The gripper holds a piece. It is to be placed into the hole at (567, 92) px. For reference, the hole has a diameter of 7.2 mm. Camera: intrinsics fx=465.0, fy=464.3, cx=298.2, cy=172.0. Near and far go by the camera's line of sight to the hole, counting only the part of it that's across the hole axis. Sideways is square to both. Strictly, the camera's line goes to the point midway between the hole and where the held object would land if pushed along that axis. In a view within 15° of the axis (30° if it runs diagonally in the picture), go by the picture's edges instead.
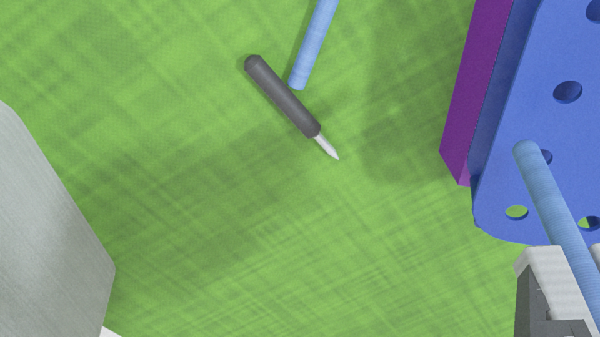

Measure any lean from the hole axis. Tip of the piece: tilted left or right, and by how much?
Left by 5°

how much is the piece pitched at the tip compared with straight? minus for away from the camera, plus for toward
+19°

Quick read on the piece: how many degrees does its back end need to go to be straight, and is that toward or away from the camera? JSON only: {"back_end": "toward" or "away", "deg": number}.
{"back_end": "toward", "deg": 19}

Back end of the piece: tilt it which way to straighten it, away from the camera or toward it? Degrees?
Toward the camera, 19°

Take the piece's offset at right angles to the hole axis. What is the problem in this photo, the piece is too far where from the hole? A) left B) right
A

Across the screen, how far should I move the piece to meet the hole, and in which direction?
14.4 mm to the right

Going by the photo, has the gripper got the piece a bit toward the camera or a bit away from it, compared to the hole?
A bit away from the camera, 3.4 mm.

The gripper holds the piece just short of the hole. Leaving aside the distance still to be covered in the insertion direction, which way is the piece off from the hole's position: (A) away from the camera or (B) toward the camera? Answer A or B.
A

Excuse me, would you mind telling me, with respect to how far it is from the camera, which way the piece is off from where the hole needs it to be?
Too far from the camera
